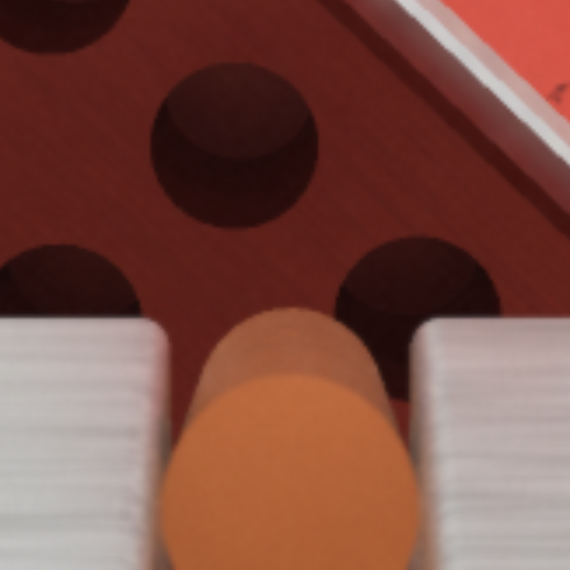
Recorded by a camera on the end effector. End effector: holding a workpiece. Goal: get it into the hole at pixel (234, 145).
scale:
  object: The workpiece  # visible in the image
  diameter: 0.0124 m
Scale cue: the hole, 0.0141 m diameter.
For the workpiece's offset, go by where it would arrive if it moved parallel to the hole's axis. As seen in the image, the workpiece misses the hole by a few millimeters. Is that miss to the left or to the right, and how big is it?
To the right, 4.7 mm
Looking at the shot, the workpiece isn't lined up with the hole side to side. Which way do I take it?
Left
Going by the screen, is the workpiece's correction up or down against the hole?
The correction is up on the screen.
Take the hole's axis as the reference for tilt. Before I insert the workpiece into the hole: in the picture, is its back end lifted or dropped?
Lifted
